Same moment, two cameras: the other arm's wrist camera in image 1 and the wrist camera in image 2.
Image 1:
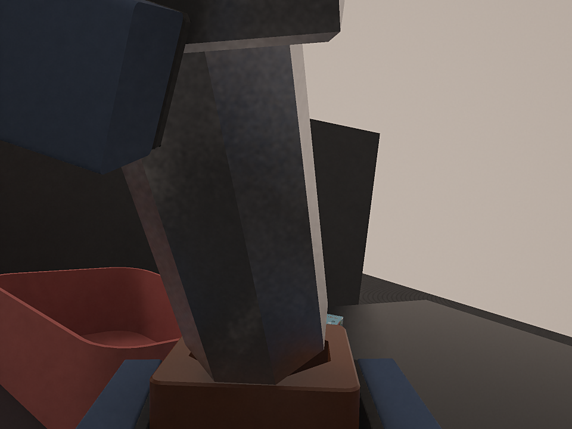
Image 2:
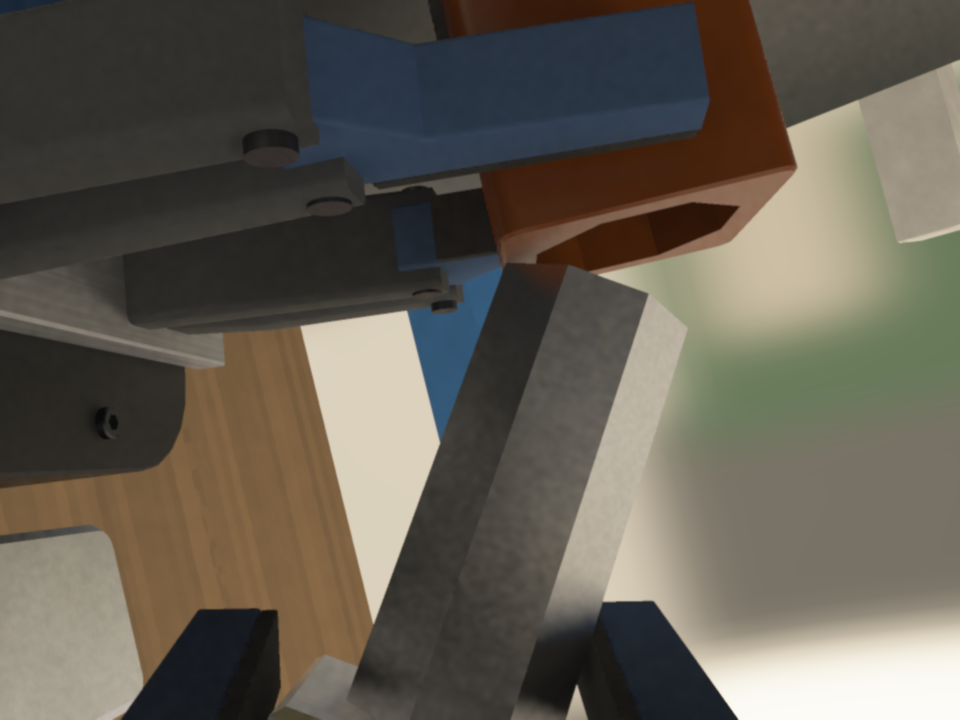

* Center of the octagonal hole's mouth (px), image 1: [261, 348]
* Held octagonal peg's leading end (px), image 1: [257, 324]
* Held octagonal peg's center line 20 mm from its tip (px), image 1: [236, 229]
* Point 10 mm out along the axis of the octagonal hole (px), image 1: [262, 292]
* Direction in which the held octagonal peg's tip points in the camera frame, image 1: [0.12, 0.80, 0.59]
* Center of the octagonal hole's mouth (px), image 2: [632, 241]
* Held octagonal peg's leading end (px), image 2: [589, 305]
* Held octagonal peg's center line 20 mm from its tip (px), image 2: [536, 461]
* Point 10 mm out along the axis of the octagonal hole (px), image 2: [653, 320]
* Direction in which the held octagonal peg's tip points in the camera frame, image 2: [0.34, -0.92, 0.21]
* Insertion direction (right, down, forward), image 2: [-0.22, -0.97, 0.14]
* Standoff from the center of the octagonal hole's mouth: 6 mm
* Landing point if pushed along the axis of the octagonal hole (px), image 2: [576, 254]
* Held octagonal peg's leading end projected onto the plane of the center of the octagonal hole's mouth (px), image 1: [257, 362]
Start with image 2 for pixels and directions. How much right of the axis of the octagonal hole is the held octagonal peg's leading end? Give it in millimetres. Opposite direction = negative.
-7
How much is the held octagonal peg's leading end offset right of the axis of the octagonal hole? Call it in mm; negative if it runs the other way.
-7
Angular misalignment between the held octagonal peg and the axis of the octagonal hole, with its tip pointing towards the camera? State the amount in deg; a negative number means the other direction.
-12.6
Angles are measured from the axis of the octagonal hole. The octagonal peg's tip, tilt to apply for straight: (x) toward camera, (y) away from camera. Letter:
x
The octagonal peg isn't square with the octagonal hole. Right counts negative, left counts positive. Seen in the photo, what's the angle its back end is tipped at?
30.5°
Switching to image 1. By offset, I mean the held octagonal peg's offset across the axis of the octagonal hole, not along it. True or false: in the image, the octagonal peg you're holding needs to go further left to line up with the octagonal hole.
False
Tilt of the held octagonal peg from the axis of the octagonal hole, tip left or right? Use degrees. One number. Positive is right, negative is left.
9.0
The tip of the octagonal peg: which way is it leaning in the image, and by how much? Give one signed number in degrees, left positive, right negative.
-9.0°
